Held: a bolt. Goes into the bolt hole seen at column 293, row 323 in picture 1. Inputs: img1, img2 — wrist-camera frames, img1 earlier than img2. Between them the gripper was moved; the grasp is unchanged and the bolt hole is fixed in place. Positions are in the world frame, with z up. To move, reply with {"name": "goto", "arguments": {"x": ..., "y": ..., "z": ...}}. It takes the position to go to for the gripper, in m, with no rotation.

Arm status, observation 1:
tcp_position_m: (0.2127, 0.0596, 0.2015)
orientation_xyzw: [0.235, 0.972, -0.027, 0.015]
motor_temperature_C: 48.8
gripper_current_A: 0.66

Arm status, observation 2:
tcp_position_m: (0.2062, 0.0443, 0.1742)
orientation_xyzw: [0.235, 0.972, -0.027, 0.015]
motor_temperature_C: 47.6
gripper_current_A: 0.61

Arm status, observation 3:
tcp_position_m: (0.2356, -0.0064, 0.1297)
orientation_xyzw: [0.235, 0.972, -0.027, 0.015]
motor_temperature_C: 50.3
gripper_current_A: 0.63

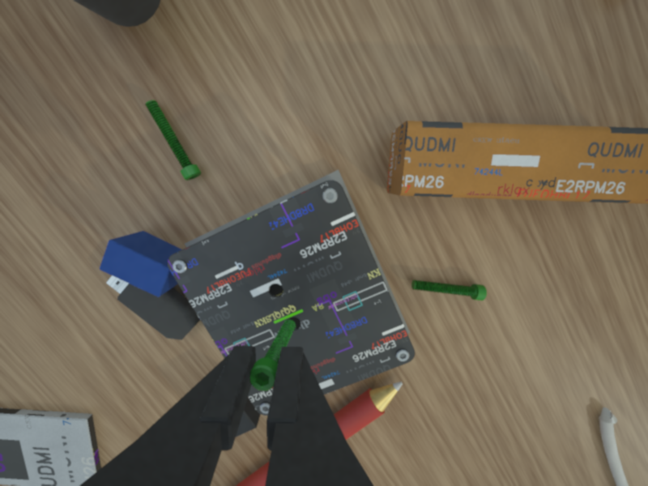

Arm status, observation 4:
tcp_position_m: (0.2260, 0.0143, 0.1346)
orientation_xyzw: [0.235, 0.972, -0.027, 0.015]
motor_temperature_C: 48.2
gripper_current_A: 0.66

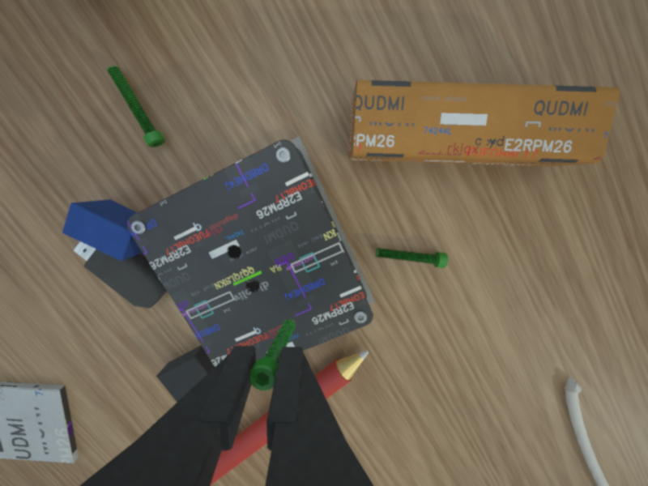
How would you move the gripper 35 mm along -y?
{"name": "goto", "arguments": {"x": 0.2260, "y": -0.0207, "z": 0.1346}}
